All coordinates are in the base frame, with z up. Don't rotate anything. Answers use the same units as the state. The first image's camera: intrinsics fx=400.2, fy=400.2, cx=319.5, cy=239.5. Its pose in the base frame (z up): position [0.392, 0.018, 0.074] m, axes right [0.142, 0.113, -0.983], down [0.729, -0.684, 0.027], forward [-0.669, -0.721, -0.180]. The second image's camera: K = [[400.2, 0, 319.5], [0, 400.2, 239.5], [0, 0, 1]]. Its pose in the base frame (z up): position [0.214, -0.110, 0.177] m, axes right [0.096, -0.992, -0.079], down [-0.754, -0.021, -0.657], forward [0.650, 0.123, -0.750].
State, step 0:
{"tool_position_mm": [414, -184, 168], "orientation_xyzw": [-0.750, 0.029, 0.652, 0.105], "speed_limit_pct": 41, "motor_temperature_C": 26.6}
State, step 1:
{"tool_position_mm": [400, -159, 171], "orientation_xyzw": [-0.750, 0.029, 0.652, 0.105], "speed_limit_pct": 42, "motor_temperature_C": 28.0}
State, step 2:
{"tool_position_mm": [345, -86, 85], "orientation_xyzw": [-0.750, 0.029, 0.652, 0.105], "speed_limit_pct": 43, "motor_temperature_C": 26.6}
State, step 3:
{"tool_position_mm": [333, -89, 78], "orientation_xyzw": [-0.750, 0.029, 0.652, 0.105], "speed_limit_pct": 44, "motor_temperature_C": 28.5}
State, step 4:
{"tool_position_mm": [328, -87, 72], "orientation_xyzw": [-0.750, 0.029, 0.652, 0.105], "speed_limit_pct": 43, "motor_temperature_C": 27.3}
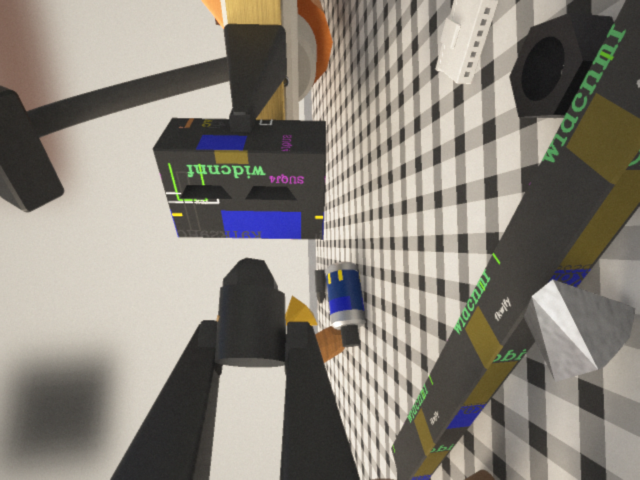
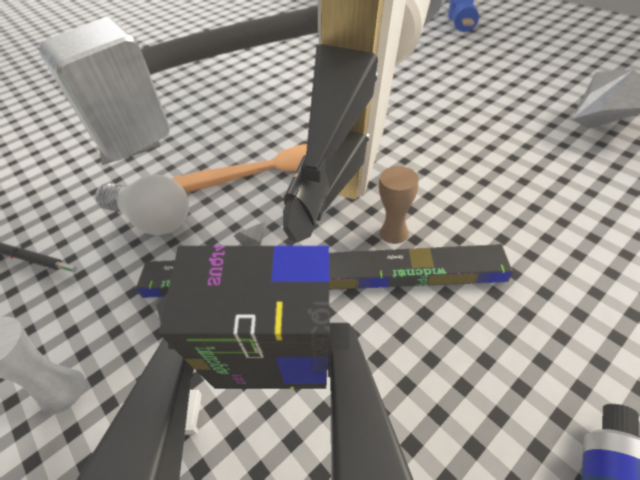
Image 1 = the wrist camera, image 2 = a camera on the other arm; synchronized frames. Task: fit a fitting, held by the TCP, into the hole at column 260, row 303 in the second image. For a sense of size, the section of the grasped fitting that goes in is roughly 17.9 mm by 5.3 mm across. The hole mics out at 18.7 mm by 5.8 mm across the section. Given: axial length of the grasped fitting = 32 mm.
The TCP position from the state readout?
[328, -87, 72]

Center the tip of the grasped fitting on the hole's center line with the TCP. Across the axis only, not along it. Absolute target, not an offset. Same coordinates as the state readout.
[328, -78, 69]

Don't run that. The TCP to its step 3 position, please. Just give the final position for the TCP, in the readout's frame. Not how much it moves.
[333, -89, 78]
